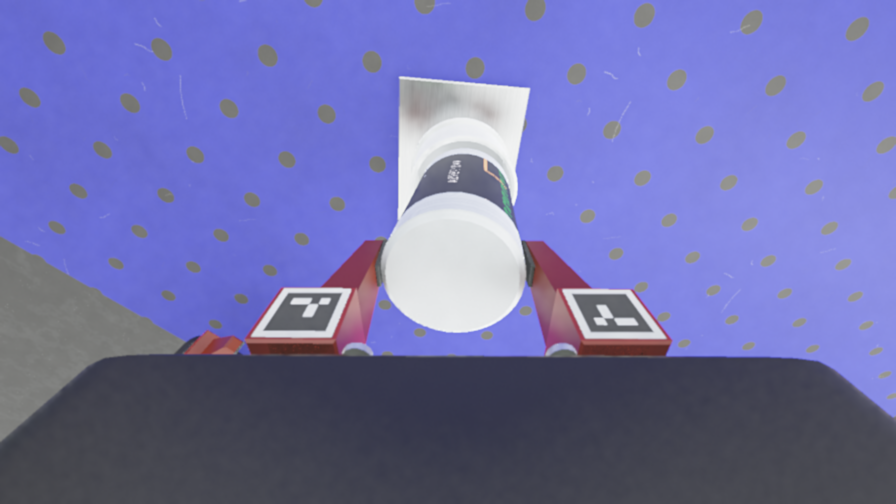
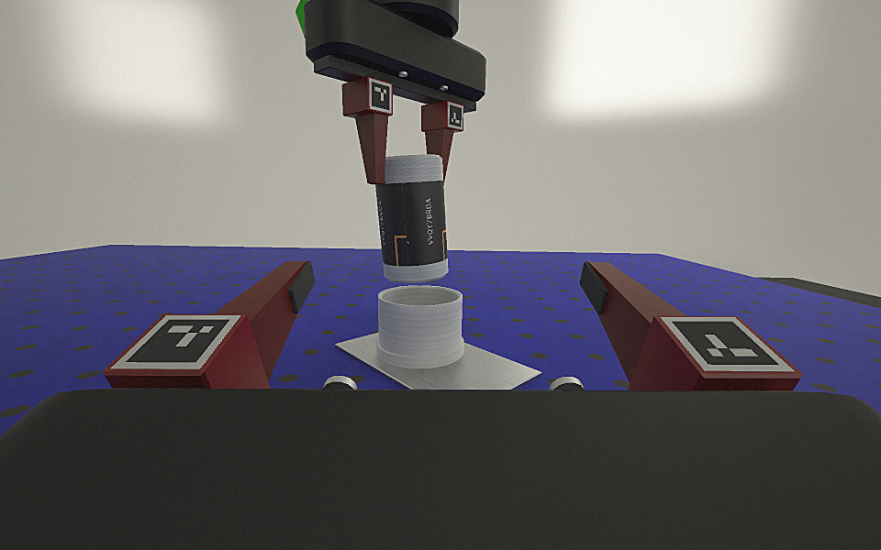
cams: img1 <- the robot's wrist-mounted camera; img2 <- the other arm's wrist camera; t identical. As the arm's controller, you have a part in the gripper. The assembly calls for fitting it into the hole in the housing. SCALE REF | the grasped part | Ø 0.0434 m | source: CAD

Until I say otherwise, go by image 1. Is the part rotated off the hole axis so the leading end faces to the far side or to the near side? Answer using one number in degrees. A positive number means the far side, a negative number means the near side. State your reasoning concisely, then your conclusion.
If it were straight, the part would be seen about 21° from end-on
It's seen about 19° from end-on
Its back end leans 21 - 19 = 2° to the near side, so its leading end points to the far side
Answer: 2

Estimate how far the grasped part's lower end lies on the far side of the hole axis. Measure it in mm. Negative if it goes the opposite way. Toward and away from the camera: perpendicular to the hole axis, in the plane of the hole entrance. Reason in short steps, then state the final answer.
Image 1: leading end at (464, 192), hole at (462, 191)
Image 2: leading end at (416, 275), hole at (420, 294)
Let g be the gap along the axis, d the offset away from image 1's camera, and s the offset to the right in image 1
s ≈ 0.7 mm
In image 1 it looks 0.6 mm out along the axis: 0.35 g + 0.94 d = 0.6
In image 2 it looks 13.0 mm out along the axis: 0.97 g - 0.15 d + 0.19 s = 13.0
Solving: g = 12.6 mm, d = -4.1 mm
Answer: -4.1
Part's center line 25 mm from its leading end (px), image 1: (461, 212)
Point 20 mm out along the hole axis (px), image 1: (464, 206)
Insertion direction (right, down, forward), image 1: [0.00, -0.50, 0.86]
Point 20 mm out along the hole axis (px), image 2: (420, 265)
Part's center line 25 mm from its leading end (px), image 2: (413, 239)
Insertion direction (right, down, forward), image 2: [-0.02, 0.98, 0.19]
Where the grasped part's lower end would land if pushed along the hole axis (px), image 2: (416, 293)
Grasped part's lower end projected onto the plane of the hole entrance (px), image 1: (463, 184)
